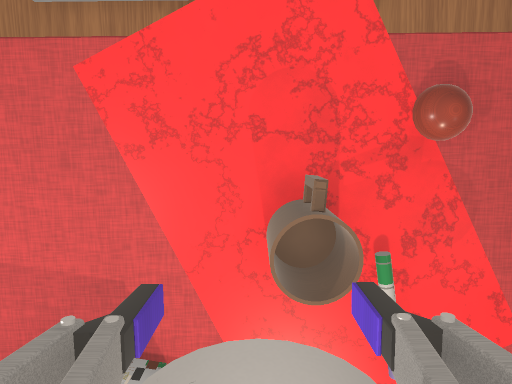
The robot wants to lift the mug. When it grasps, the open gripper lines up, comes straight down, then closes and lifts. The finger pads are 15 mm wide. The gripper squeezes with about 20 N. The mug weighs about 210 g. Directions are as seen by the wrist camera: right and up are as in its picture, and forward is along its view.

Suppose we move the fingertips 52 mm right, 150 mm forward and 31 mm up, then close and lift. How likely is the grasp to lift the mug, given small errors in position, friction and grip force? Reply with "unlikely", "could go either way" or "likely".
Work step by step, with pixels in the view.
Open fingertips: (266, 212) and (363, 211)
Their height above the table: 64 mm
Way in: clear.
The fingers overlap it by 26 mm from their tips.
Width at the pads: 34 mm
Once gripped, the pads press on it head-on.
Weight: about 210 g
Center of mass: (308, 238), 29 mm horizontally from the middle of where it's gripped
The pads can hold that.
Answer: likely
